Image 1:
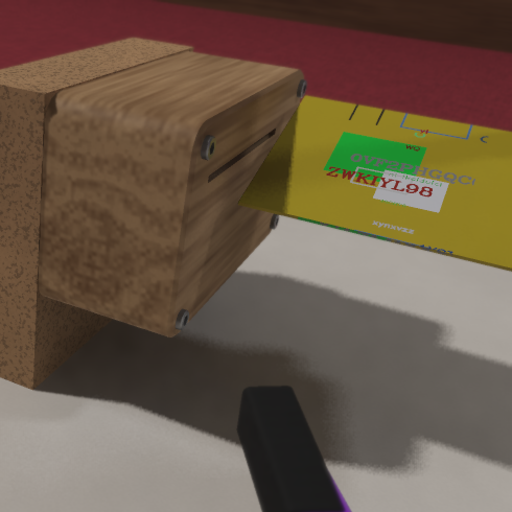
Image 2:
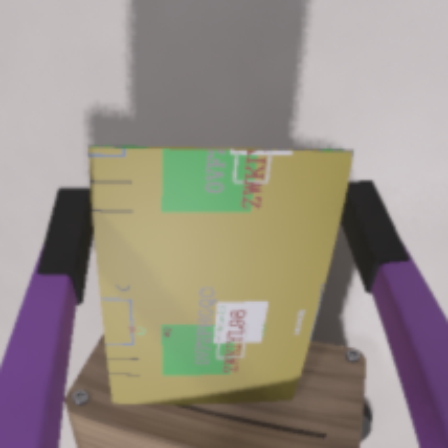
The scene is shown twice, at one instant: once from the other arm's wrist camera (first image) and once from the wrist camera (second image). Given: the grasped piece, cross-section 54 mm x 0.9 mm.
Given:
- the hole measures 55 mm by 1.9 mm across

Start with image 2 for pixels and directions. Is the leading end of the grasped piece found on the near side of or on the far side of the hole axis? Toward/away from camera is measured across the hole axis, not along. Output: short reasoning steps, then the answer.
Image 2: tip at (203, 403), hole at (236, 418)
Image 1: tip at (273, 145), hole at (245, 152)
Let g be the gap along the axis, d the offset away from image 2's camera, and s the offset to the right in image 2
s ≈ -10.4 mm
In image 2 it looks 3.0 mm out along the axis: 0.55 g + 0.84 d + 0.05 s = 3.0
In image 1 it looks 6.8 mm out along the axis: 0.97 g + 0.11 d - 0.23 s = 6.8
Solving: g = 4.4 mm, d = 1.3 mm
So: Far side
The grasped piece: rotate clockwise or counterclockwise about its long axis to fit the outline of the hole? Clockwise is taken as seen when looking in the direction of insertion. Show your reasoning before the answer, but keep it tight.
Across its tip, its midline runs from (117, 402) to (288, 399)
Matched to the hole, that would run from (123, 381) to (288, 422)
So it's rolled about 19° counterclockwise
So: Clockwise
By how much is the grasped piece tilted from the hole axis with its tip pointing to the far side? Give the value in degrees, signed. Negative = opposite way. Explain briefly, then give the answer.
Tip at (203, 403)
50 mm back along its center line: (214, 283)
If it were straight, that would be at (214, 283)
The difference has a component of 0.0 px to the near side
At about 2.84 px/mm, that's 0.0 / 2.84 = 0.0 mm
Its rear end leans asin(0.0 / 50) = 0° that way
So: 0
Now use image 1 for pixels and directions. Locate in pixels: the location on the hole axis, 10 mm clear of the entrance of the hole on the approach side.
(283, 160)
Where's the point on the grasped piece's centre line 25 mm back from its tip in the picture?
(369, 165)
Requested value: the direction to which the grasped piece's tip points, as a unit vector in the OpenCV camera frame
[-0.88, -0.29, 0.38]
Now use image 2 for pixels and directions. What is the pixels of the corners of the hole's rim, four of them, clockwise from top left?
(153, 394), (324, 433), (324, 438), (151, 399)
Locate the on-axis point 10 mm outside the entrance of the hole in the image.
(240, 400)
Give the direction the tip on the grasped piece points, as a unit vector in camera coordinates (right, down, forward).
[-0.04, 0.90, 0.43]
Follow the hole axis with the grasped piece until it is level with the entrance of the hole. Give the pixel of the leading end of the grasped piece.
(203, 411)
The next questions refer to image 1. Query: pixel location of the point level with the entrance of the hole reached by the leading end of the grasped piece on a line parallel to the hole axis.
(258, 142)
